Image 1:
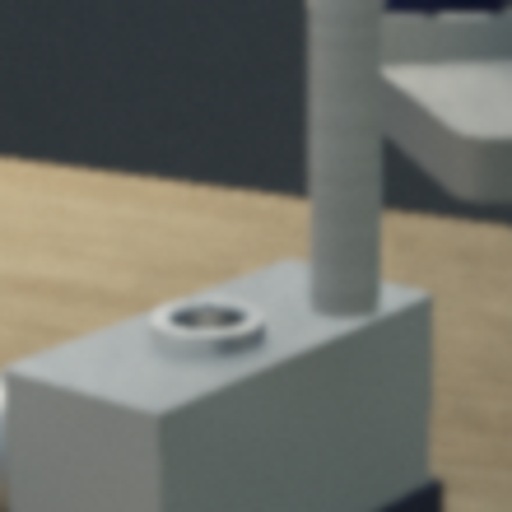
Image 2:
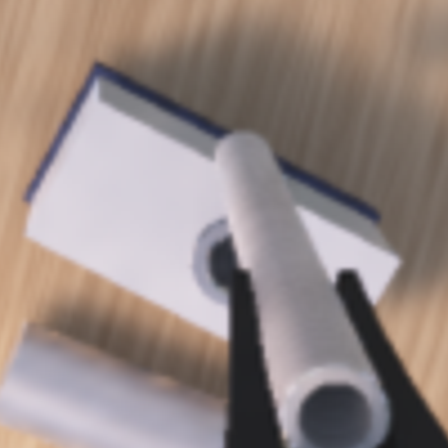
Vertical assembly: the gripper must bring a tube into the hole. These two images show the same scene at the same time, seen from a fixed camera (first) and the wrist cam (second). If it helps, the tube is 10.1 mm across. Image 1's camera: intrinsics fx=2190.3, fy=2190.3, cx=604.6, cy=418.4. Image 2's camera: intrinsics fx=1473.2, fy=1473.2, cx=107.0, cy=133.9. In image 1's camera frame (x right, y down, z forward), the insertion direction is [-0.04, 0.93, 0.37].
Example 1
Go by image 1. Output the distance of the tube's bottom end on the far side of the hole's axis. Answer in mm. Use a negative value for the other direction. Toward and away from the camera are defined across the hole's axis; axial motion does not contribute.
-4
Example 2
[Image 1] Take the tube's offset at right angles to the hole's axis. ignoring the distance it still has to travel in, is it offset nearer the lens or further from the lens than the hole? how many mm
nearer the lens, 4 mm
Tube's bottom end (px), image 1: (345, 307)
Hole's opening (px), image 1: (208, 316)
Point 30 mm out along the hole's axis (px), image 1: (202, 112)
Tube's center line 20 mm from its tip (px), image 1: (345, 171)
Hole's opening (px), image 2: (236, 264)
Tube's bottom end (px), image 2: (242, 159)
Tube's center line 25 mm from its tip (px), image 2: (253, 189)
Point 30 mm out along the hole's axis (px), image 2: (252, 313)
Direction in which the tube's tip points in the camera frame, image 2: [0.02, -0.18, 0.98]
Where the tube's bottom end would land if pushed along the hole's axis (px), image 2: (241, 156)
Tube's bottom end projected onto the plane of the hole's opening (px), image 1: (345, 325)
